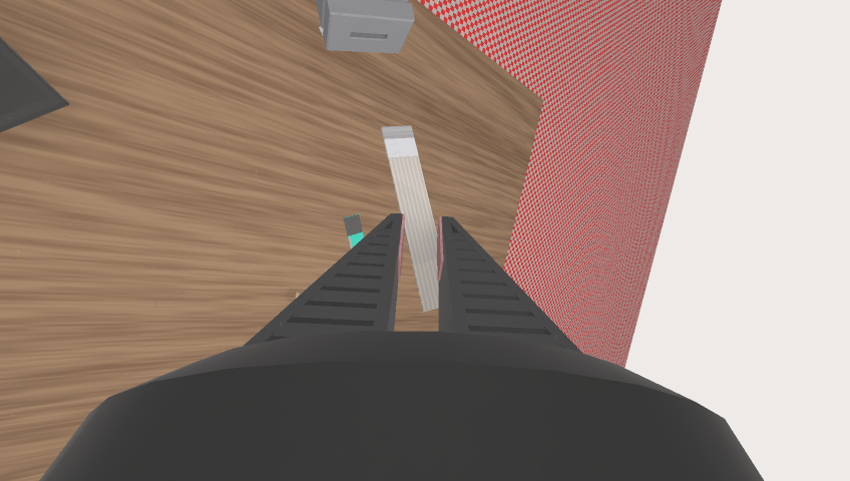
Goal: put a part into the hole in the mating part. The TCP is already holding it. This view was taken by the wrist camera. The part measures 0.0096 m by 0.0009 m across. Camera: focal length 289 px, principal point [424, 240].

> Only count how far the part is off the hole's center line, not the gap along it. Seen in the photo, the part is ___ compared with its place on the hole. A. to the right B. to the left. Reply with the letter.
A
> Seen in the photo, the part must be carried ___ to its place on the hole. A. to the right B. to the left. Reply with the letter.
B
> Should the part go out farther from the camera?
No
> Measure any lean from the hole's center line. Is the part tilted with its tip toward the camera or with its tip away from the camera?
It's tilted 9° with its tip away from the camera.
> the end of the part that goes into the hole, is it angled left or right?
left
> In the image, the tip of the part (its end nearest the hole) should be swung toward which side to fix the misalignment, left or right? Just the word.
right
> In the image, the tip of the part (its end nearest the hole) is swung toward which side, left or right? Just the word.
left
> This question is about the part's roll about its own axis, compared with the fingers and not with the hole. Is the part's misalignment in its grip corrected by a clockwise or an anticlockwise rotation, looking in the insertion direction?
Anticlockwise
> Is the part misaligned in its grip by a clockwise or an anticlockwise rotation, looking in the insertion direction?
Clockwise
